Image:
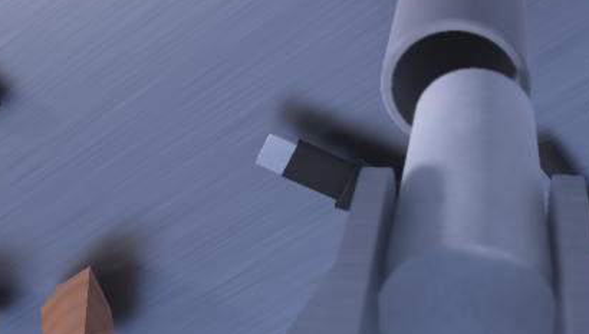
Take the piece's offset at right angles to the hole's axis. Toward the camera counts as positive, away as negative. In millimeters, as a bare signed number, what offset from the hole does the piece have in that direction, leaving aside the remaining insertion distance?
-3
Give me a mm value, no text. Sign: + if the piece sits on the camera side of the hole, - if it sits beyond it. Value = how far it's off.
-3
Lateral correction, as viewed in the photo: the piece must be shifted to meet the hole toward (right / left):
Left
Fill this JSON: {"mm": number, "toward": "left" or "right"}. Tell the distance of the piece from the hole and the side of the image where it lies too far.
{"mm": 3, "toward": "right"}
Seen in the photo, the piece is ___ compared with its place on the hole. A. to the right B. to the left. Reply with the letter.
A
